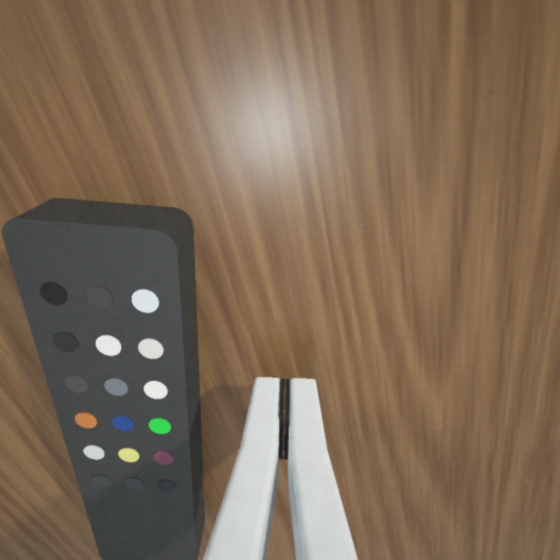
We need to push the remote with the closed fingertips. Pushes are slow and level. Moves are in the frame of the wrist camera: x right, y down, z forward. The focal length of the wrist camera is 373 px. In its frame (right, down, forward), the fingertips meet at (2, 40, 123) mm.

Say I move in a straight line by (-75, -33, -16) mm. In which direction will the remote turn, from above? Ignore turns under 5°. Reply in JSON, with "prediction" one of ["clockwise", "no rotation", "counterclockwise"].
{"prediction": "counterclockwise"}

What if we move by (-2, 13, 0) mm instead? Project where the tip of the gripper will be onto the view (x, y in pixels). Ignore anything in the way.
(279, 440)
